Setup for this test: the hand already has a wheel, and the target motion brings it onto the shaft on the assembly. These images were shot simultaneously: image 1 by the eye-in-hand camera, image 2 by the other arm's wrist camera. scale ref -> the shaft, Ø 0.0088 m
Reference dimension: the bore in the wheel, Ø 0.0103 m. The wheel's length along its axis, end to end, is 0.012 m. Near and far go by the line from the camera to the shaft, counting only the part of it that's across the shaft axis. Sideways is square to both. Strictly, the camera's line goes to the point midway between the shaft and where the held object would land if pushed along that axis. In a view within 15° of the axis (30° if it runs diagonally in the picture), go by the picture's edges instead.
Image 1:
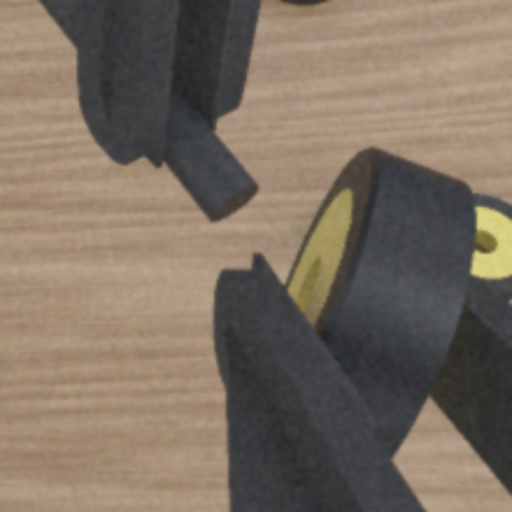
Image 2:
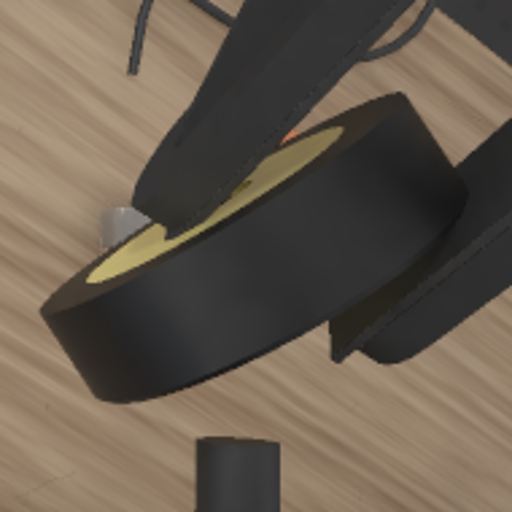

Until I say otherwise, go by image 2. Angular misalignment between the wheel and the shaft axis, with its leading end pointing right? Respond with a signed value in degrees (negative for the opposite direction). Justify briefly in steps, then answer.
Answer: Leading end at [269, 299]
10 mm back along its center line: [217, 221]
If it were straight, that would be at [269, 206]
The difference has a component of 51.8 px left
At about 10.0 px/mm, that's 51.8 / 10.0 = 5.2 mm
Its rear end leans asin(5.2 / 10) = 31° that way, so its leading end points right
Answer: 31

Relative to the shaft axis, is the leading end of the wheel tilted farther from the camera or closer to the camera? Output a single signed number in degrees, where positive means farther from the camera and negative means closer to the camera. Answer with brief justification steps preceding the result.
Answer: If it were straight, the wheel would be seen about 92° from end-on
It's seen about 78° from end-on
Its rear end leans 92 - 78 = 14° closer to the camera, so its leading end points farther from the camera
Answer: 14

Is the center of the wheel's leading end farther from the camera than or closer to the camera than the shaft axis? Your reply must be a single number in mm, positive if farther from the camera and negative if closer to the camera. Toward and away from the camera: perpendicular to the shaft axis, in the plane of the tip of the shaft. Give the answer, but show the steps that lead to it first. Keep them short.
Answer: Image 2: leading end at [269, 299], shaft at [237, 441]
Image 1: leading end at [305, 292], shaft at [234, 203]
Let g be the gap along the axis, d the offset away from image 2's camera, and s the offset to the right in image 2
s ≈ 3.1 mm
In image 2 it looks 15.4 mm out along the axis: 1.0 g + 0.1 d = 15.4
In image 1 it looks -0.1 mm across the axis (right is positive): -0.78 d - 0.63 s = -0.1
Solving: g = 15.6 mm, d = -2.4 mm
Answer: -2.4
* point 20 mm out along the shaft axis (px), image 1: [330, 322]
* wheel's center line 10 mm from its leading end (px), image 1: [381, 325]
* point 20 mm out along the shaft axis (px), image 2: [239, 260]
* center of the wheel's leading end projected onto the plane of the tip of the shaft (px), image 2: [267, 445]
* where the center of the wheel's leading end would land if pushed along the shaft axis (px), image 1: [230, 198]

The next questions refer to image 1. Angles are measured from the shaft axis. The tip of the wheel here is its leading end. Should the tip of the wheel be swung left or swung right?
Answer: It should be swung right.

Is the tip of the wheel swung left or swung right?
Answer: It's swung left.
